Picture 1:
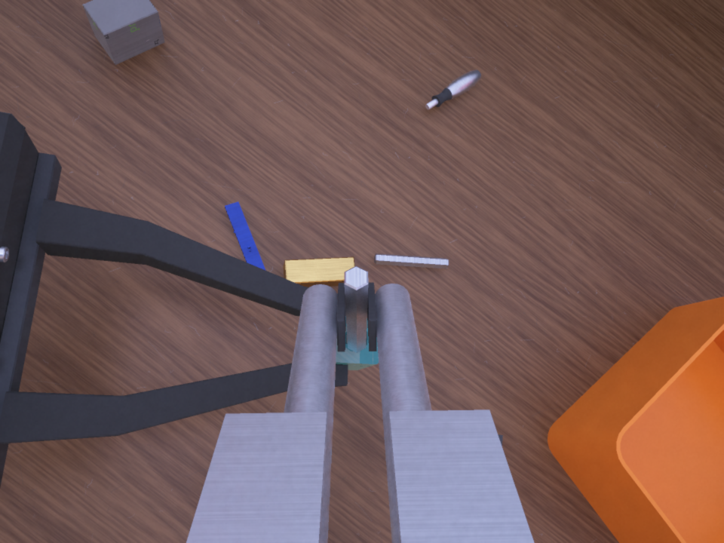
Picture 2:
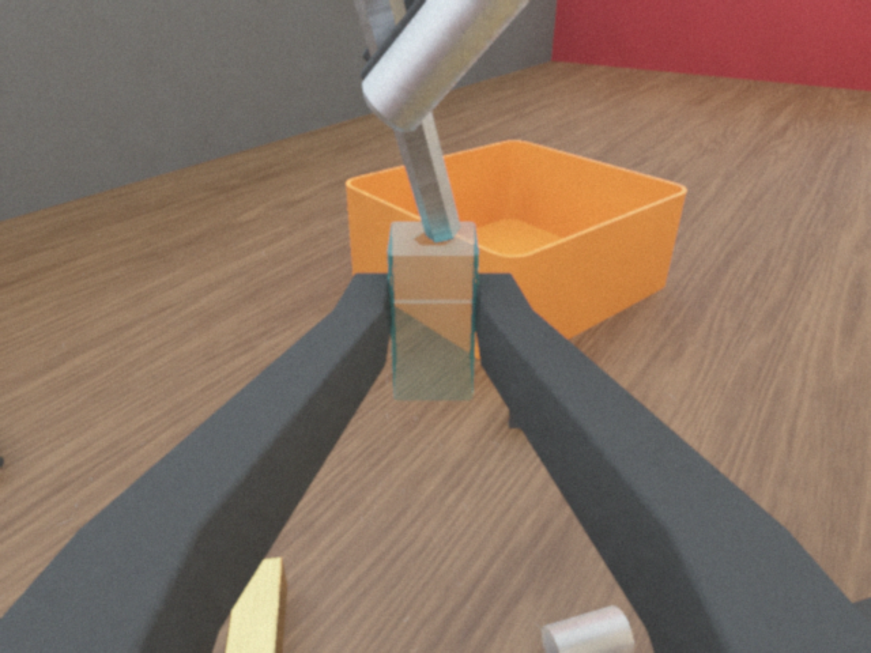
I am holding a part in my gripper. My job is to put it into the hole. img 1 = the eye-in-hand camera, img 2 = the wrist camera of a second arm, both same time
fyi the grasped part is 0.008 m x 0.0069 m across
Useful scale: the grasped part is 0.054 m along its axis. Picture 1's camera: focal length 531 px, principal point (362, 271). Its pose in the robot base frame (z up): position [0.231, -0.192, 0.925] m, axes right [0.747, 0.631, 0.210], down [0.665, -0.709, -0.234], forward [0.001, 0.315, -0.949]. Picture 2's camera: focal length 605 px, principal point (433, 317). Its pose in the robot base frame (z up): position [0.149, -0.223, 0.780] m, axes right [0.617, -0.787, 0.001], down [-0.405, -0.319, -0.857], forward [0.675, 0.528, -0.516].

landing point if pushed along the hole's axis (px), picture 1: (356, 343)
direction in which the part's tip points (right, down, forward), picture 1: [-0.01, 0.47, 0.88]
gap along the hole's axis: 1.1 mm
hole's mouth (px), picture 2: (433, 237)
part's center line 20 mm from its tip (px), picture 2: (420, 152)
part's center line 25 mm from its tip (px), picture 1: (356, 317)
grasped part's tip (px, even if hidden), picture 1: (356, 343)
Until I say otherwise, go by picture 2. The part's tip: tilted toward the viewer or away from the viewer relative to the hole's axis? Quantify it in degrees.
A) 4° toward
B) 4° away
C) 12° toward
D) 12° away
D
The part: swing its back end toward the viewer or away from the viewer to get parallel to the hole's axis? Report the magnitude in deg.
12° away
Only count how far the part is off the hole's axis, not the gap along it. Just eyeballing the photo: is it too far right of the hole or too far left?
It's too far right.
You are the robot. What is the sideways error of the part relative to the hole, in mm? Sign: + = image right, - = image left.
+2.3 mm
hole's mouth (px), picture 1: (356, 337)
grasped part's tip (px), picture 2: (443, 233)
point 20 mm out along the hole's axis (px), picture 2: (433, 147)
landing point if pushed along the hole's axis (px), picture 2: (443, 237)
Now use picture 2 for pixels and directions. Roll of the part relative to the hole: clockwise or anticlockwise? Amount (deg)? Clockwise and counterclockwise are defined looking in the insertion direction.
2° anticlockwise
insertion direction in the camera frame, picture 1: [-0.20, 0.24, 0.95]
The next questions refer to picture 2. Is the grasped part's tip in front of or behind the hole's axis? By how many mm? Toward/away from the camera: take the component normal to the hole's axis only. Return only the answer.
0.1 mm in front
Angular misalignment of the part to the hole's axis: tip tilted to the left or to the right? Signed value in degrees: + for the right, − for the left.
+14
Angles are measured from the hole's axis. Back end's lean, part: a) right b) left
b
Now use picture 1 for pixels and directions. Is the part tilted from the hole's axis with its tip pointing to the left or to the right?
right
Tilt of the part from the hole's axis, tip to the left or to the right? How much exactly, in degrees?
11° right
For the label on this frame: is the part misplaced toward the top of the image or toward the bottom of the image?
Bottom
